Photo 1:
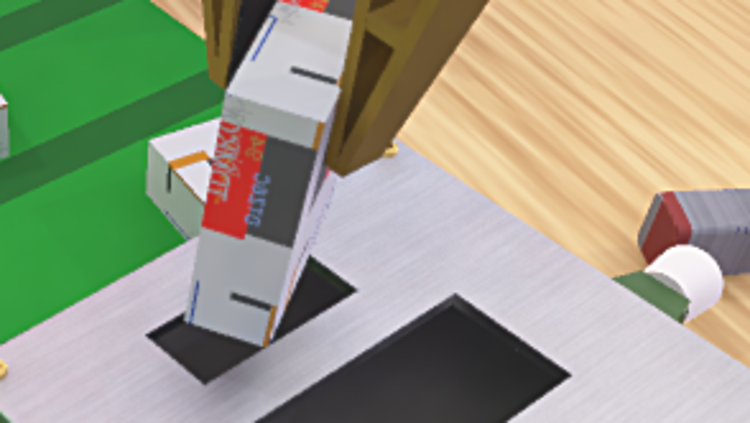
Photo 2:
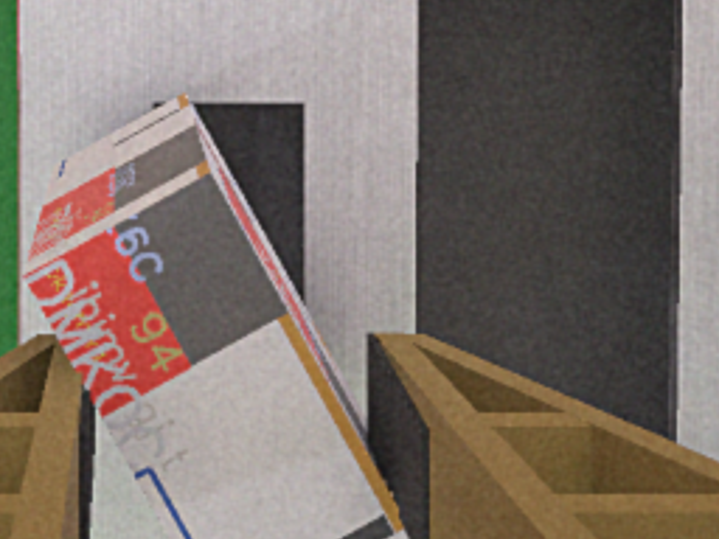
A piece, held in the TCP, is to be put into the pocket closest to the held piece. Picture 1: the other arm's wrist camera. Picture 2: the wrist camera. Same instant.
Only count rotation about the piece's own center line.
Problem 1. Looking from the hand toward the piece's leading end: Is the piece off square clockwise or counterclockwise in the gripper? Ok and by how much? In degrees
29° counterclockwise
